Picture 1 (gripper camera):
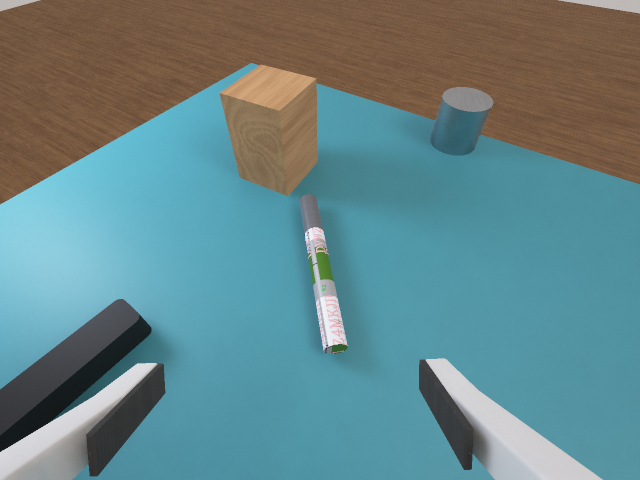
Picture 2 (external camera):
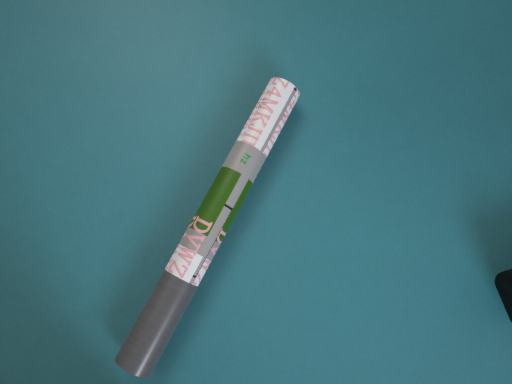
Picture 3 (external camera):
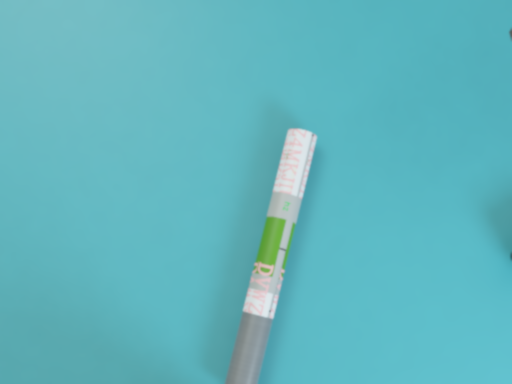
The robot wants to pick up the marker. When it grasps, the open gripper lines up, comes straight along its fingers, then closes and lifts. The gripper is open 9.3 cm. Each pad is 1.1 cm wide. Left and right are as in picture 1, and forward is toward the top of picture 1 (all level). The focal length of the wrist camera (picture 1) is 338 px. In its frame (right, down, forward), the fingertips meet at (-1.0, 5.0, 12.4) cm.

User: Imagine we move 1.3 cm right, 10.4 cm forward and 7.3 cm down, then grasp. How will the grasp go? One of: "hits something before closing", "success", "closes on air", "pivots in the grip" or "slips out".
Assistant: closes on air

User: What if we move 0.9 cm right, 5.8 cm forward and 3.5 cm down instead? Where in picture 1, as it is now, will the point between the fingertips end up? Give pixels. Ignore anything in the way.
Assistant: (317, 290)

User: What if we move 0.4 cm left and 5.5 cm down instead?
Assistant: (291, 412)

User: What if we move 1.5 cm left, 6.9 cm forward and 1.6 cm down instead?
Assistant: (273, 252)

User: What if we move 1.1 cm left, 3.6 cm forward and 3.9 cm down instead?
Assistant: (279, 330)
